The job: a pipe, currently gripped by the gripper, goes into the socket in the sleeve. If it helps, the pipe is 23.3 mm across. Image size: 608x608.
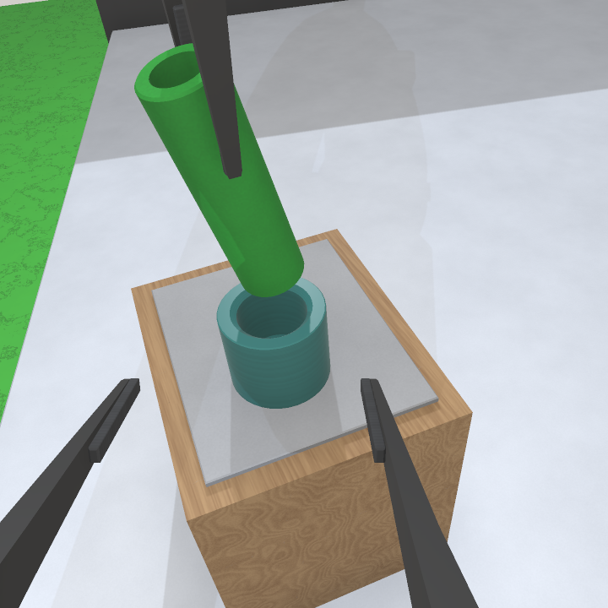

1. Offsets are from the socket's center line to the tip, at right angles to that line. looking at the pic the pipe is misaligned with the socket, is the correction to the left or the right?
to the left
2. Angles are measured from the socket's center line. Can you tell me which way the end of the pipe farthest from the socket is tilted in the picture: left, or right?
Left
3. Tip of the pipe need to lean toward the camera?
Yes
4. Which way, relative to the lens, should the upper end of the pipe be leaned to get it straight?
Away from the lens
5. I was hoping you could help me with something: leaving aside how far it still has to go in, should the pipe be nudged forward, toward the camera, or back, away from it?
forward
